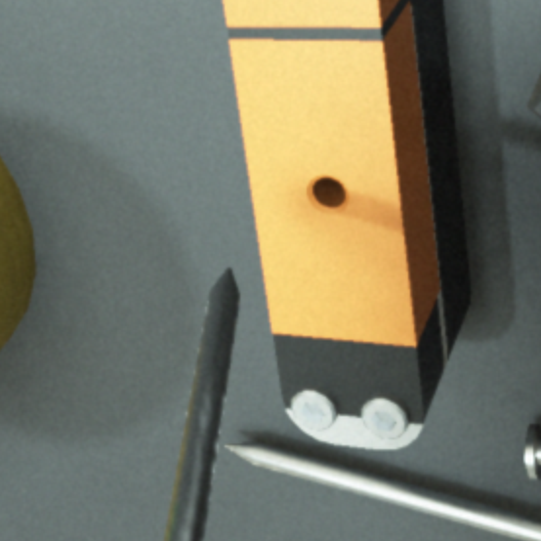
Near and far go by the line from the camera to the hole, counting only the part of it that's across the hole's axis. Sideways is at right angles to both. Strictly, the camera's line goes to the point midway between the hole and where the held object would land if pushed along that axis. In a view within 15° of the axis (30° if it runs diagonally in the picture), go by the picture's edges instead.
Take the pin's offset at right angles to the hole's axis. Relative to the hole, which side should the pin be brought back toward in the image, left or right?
Right
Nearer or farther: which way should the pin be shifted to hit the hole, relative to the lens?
Nearer
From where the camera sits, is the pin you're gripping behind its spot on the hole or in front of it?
Behind
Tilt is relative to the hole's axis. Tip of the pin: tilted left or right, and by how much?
Left by 14°
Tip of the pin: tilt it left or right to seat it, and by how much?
Right by 14°
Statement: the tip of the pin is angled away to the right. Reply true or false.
false
